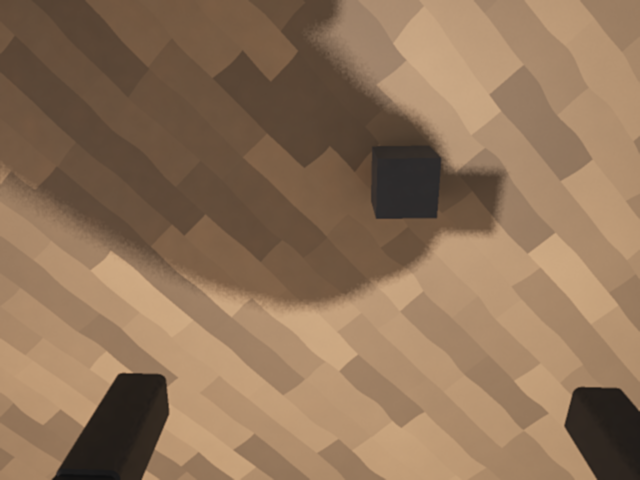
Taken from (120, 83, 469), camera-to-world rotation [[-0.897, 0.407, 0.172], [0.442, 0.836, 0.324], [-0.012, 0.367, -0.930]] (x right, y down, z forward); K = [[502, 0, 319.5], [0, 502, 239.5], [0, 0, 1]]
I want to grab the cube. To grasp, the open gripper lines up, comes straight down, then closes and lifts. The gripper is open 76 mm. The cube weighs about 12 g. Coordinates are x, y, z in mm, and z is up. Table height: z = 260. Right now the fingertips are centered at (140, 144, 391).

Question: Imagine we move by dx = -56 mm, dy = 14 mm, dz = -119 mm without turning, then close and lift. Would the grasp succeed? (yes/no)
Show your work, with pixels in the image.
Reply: Open fingertips: (393, 176) and (582, 182)
Their height above the table: 12 mm
Way in: a finger hits the cube at (377, 171).
Answer: no

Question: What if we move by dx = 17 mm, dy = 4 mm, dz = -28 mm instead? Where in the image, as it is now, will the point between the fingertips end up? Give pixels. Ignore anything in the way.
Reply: (305, 361)

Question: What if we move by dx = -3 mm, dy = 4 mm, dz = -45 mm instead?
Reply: (368, 297)

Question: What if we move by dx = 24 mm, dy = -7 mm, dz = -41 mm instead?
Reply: (265, 313)

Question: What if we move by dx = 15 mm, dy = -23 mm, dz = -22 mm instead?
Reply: (257, 281)

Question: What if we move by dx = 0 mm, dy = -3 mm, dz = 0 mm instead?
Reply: (360, 387)

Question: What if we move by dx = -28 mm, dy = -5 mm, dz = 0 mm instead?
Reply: (500, 323)

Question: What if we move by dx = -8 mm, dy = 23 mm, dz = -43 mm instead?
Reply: (415, 349)

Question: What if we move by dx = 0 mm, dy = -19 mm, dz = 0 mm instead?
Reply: (324, 323)
